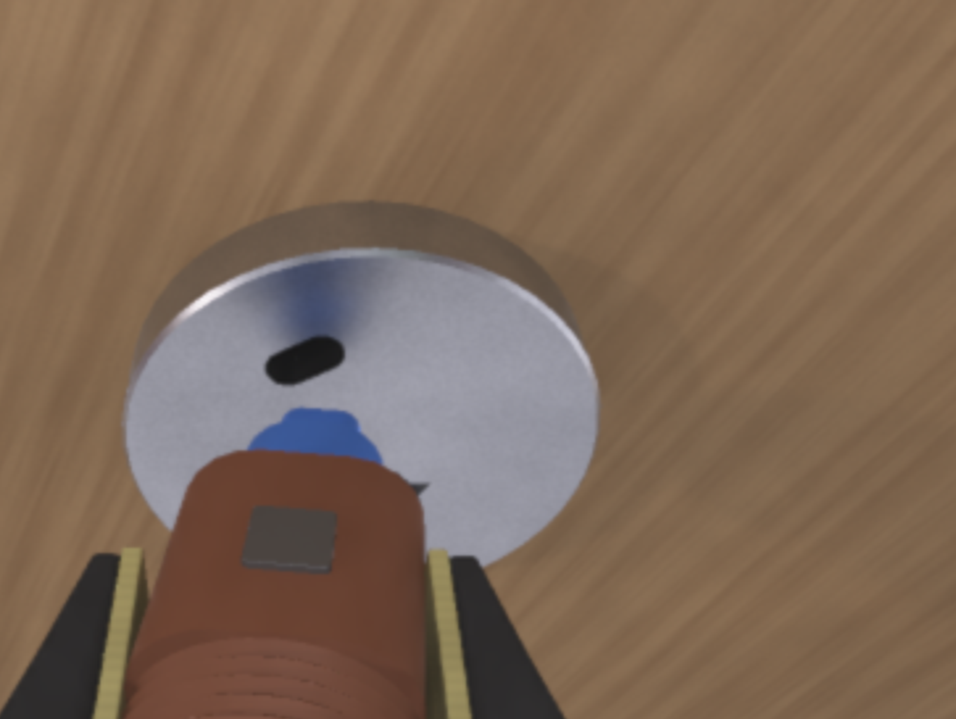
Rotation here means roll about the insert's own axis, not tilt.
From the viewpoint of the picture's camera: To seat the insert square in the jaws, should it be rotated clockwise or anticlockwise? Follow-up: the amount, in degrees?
1 degree anticlockwise
